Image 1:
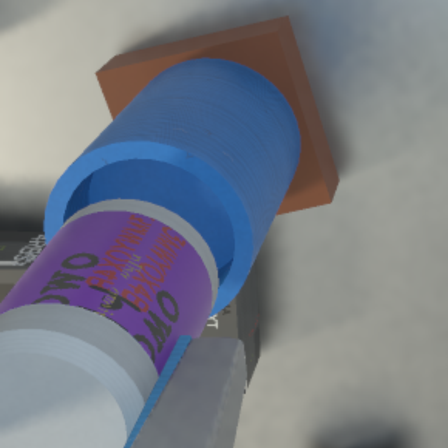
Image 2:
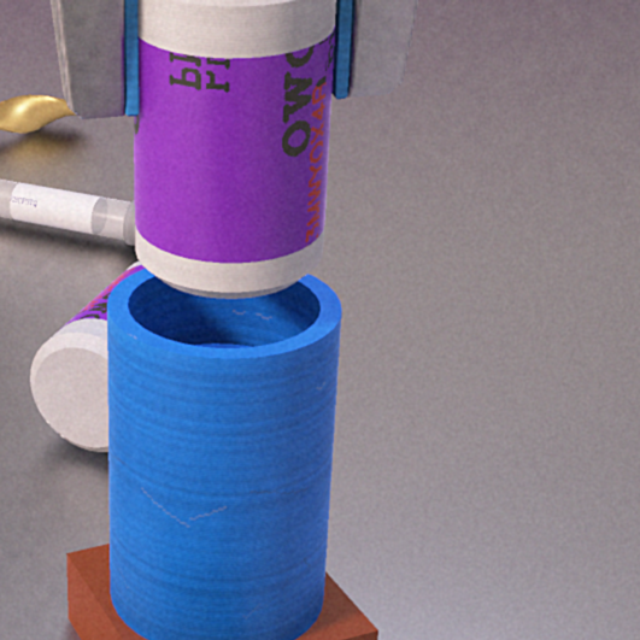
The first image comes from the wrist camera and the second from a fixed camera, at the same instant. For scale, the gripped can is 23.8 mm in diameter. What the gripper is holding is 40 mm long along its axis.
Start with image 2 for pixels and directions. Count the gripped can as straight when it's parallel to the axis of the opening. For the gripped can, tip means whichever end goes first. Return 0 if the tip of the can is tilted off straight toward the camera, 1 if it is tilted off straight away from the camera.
1
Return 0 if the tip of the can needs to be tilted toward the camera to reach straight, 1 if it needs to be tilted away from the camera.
0
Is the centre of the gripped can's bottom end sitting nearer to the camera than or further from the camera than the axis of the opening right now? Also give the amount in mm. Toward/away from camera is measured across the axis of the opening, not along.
Nearer, 2 mm
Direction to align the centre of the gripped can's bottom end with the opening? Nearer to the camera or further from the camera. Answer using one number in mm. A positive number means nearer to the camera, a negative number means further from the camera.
-2
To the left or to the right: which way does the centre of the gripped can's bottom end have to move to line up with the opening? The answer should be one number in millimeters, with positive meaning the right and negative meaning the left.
0
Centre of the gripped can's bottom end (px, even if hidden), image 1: [138, 268]
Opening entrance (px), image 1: [149, 238]
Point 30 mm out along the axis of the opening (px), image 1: [86, 331]
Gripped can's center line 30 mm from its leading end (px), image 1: [68, 380]
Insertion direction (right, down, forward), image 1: [-0.04, -0.38, 0.92]
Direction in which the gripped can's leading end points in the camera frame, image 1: [-0.02, -0.43, 0.90]
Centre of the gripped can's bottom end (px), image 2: [228, 261]
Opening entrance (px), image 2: [223, 304]
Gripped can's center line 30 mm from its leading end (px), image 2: [232, 38]
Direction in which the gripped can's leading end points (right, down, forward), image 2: [0.04, 0.87, 0.50]
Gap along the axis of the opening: 7 mm
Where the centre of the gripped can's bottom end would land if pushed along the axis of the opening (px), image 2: [227, 309]
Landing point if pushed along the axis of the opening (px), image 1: [151, 249]
